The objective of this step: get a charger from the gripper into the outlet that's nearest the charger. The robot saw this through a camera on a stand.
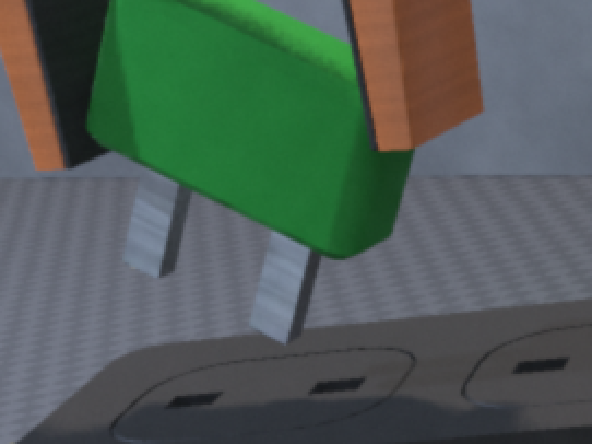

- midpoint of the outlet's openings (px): (265, 393)
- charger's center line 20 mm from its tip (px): (239, 178)
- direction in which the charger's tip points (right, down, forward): [-0.29, 0.85, 0.43]
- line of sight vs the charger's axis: 61.2°
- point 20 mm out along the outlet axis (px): (236, 261)
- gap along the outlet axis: 14.6 mm
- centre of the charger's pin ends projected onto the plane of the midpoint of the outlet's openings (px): (231, 396)
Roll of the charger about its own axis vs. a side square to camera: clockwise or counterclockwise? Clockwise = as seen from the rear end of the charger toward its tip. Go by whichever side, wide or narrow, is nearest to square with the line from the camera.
clockwise
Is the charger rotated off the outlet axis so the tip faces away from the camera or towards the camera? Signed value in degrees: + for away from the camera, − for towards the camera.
16.9
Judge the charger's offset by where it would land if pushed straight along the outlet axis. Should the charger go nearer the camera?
Yes
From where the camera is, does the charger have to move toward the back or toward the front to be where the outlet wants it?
front
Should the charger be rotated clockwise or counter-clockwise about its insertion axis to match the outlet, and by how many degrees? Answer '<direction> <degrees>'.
counter-clockwise 14.9
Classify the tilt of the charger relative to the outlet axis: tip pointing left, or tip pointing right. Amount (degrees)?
22.1° left
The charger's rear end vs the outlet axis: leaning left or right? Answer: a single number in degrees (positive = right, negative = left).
22.1
